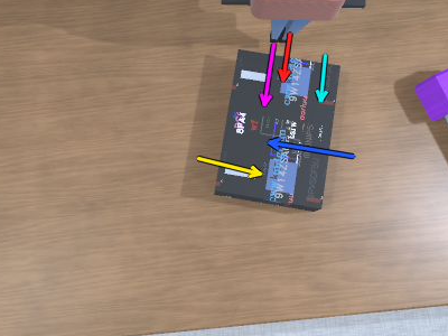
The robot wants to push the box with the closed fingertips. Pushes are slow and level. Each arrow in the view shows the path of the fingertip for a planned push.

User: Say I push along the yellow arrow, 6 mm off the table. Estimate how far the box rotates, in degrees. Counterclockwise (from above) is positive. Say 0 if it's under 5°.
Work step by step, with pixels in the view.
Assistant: The push goes from [198, 158] to [260, 173].
In the view, it goes mostly right.
The center of mass is at [276, 131].
The push's line passes below the center of mass.
Pushing right, below the center of mass, turns it counterclockwise.
Answer: 28
